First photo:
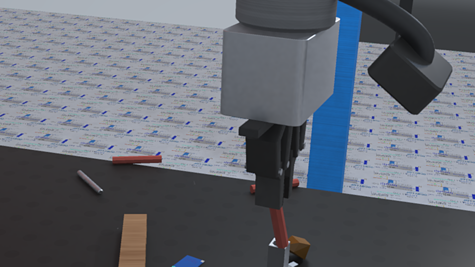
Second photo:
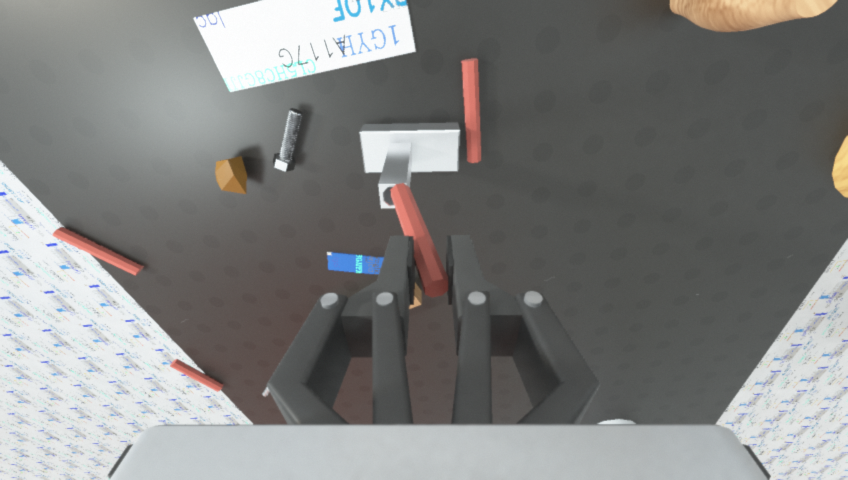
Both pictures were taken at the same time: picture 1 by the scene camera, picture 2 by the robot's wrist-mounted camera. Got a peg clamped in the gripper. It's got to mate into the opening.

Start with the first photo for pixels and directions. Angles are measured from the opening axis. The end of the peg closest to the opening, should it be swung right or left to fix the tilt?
It should be swung left.
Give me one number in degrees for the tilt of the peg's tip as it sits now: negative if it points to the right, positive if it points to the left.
-11°
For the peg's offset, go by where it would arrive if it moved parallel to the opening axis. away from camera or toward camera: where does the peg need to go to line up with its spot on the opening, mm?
away from camera, 4 mm
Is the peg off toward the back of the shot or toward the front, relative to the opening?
Toward the front
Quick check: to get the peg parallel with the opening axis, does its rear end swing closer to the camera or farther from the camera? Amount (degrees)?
13° farther
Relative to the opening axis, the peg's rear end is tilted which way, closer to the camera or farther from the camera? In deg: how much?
13° closer
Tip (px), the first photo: (282, 244)
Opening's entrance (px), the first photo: (279, 243)
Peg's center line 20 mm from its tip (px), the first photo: (278, 223)
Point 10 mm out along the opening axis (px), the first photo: (280, 231)
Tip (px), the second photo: (400, 191)
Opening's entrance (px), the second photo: (393, 196)
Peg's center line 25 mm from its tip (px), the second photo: (412, 224)
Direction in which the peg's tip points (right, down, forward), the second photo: [-0.26, -0.65, 0.71]
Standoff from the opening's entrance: 0.002 m
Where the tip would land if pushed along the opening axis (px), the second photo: (400, 190)
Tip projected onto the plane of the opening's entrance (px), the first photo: (282, 246)
